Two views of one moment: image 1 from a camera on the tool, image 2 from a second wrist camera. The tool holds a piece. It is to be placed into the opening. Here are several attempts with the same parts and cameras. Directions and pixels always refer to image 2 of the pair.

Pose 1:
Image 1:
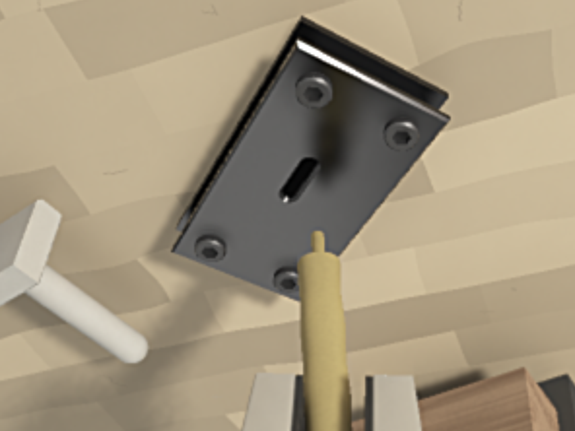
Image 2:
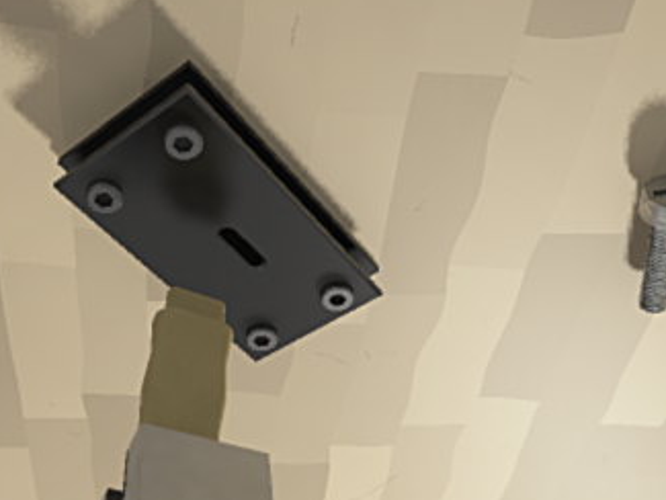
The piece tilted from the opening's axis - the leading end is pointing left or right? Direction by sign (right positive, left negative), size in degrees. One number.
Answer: 4
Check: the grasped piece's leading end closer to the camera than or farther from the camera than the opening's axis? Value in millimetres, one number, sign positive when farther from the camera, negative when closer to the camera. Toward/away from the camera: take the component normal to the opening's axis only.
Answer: 1.0
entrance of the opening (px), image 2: (241, 250)
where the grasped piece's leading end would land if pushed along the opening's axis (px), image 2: (198, 254)

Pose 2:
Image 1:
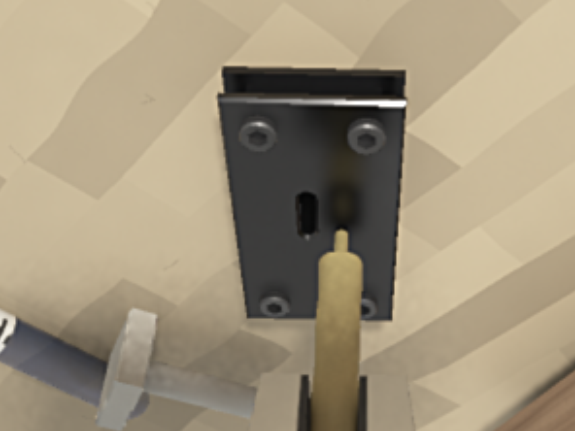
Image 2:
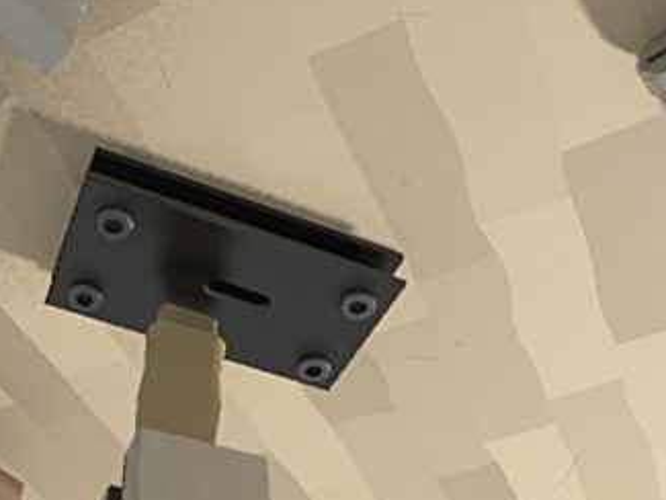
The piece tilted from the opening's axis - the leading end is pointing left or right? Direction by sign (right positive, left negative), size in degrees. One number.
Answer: 0
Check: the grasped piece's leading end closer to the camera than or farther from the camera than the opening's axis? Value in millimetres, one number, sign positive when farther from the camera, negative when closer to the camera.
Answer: 3.5
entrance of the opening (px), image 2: (237, 295)
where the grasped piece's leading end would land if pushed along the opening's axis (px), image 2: (189, 307)

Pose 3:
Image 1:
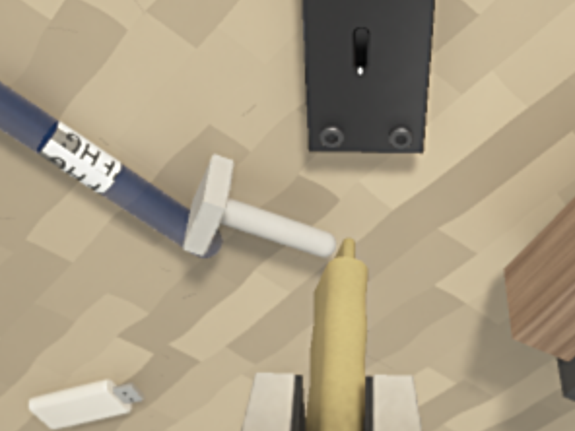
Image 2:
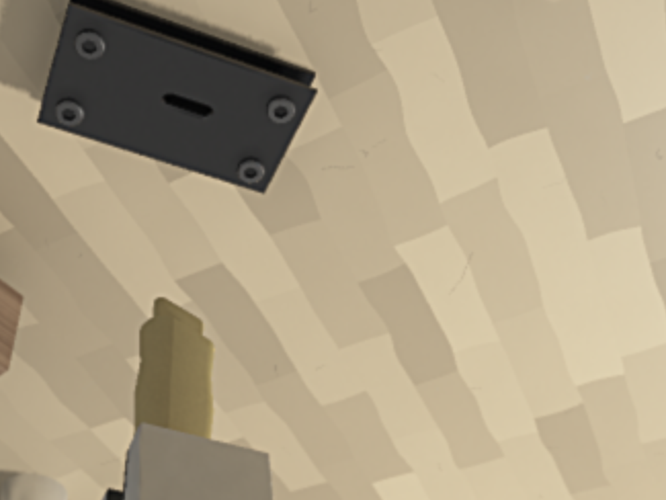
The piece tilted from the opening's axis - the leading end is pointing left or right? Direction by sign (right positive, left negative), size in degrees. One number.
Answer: 0
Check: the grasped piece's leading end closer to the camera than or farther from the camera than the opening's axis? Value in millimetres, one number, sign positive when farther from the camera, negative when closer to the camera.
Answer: -2.3
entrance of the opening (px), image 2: (187, 106)
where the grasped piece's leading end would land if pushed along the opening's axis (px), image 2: (189, 96)
